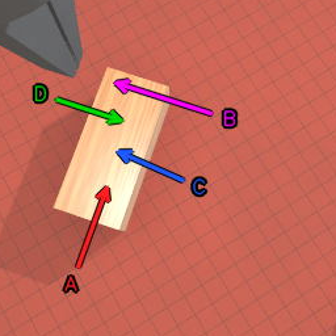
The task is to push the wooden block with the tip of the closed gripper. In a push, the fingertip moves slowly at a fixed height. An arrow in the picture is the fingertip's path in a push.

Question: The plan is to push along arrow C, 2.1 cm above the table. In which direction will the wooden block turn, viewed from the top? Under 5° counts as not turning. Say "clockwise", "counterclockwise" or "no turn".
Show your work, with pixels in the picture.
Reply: The push goes from [182, 180] to [119, 152].
In the picture, it goes mostly left.
The center of mass is at [116, 151].
The push's line passes through the center of mass.
Pushing left, through the center of mass, slides it with almost no turn.
Answer: no turn
